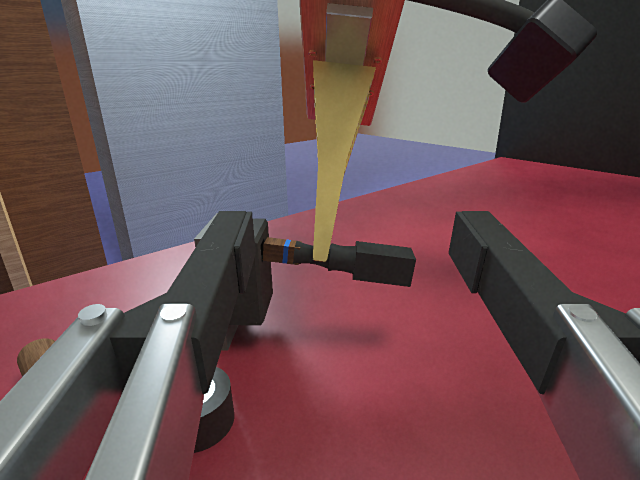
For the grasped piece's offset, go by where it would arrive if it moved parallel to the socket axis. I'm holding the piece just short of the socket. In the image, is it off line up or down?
up

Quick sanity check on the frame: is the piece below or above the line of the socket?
Above

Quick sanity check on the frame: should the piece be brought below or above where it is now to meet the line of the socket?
Below

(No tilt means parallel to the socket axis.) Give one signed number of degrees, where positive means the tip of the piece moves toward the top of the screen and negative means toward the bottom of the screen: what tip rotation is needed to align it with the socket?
-7

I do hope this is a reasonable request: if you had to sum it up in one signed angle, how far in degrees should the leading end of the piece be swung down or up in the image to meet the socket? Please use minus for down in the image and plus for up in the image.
-7°

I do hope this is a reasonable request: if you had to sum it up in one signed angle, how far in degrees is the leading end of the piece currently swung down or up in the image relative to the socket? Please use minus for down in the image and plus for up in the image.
+7°
